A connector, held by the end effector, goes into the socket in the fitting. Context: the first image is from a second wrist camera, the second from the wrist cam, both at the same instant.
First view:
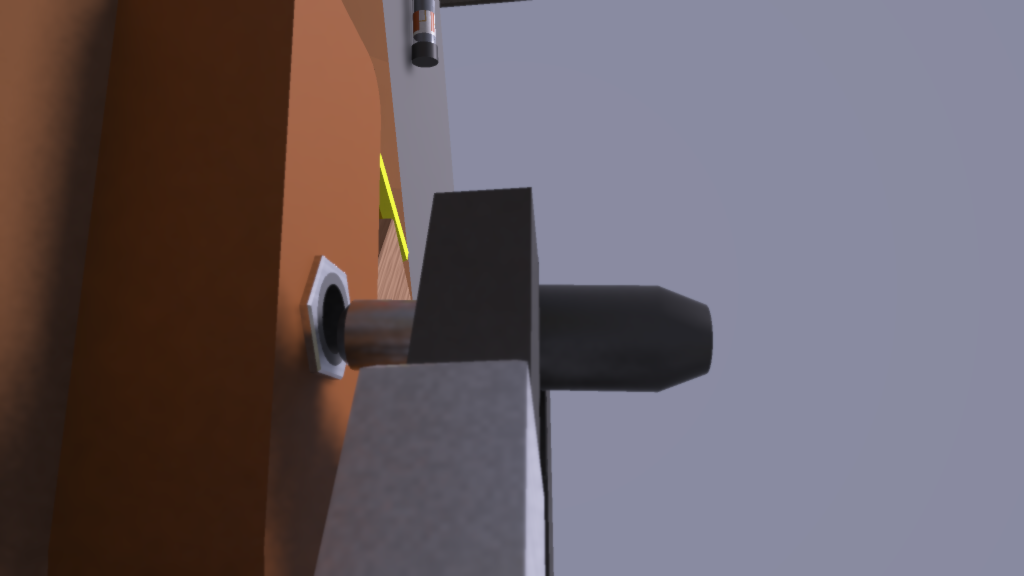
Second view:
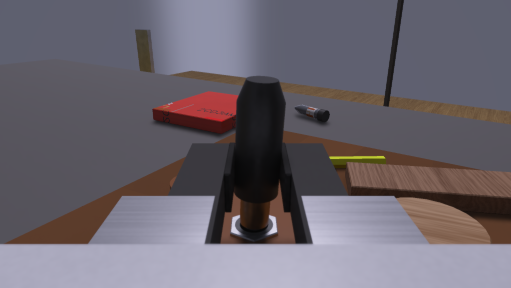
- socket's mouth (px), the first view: [334, 318]
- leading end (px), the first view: [344, 334]
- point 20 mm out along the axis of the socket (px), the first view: [462, 313]
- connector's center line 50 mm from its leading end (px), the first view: [679, 338]
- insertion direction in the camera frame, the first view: [-1.00, 0.05, 0.08]
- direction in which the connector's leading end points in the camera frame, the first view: [-1.00, -0.01, 0.07]
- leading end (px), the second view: [254, 224]
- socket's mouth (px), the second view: [254, 224]
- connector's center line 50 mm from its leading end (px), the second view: [261, 91]
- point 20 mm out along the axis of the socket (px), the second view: [253, 176]
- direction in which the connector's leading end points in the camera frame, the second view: [-0.05, 0.92, 0.39]
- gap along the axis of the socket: 2.3 mm
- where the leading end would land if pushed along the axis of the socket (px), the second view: [254, 229]
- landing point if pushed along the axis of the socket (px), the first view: [330, 335]
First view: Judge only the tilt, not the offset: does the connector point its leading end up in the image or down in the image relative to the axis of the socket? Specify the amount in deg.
up, 3°
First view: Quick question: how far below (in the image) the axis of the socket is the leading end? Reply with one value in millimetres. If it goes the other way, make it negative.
2.5
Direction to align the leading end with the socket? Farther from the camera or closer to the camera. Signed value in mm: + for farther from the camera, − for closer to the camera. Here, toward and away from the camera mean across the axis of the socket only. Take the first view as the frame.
2.2
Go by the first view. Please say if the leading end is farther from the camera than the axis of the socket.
no
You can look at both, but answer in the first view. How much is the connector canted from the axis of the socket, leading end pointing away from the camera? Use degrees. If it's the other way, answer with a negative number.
-1
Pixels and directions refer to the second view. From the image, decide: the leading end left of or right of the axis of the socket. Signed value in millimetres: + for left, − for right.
0.0
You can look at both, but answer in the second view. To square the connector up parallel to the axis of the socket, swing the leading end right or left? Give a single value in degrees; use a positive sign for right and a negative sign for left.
3
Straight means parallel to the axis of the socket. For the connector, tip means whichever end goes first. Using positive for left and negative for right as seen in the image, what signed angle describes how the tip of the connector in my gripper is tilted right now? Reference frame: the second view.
3°
